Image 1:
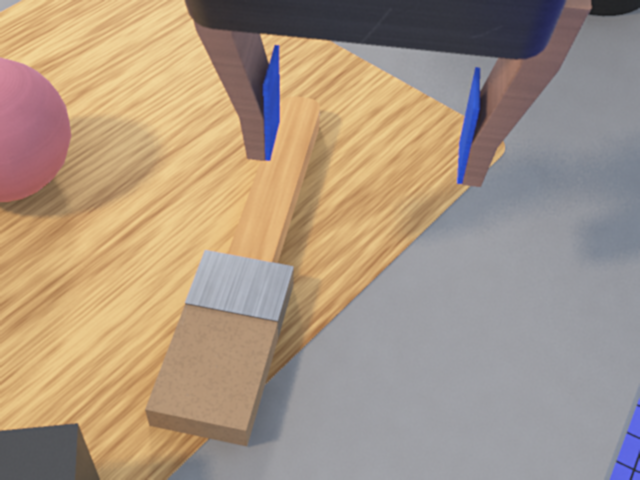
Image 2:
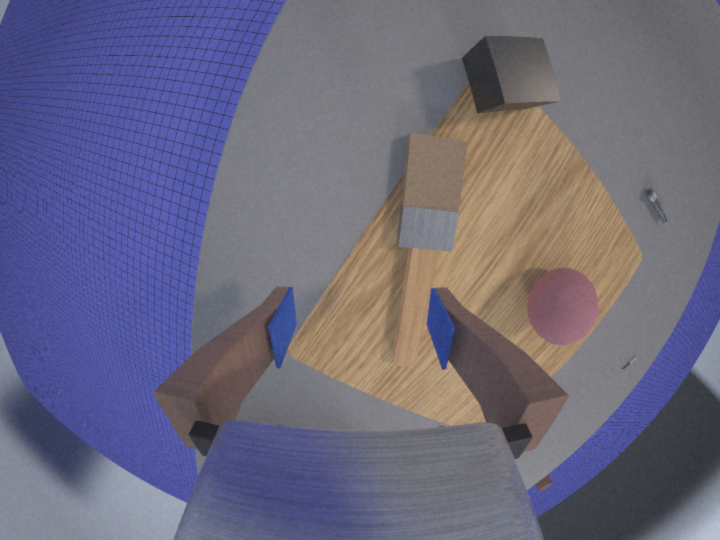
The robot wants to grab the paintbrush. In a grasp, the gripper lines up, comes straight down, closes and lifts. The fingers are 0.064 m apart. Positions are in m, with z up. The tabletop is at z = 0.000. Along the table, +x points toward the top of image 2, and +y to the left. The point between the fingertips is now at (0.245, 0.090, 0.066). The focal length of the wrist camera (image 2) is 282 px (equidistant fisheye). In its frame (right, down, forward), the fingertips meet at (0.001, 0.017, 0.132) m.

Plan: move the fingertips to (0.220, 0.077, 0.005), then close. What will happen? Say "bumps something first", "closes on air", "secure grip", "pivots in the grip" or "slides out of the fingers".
bumps something first

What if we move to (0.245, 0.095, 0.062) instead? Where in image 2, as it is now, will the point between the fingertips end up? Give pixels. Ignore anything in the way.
(351, 302)

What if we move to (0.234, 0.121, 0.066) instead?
(299, 324)

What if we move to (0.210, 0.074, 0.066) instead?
(392, 362)

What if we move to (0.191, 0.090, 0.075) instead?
(361, 399)

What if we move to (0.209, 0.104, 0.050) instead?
(336, 345)

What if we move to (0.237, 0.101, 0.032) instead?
(342, 289)
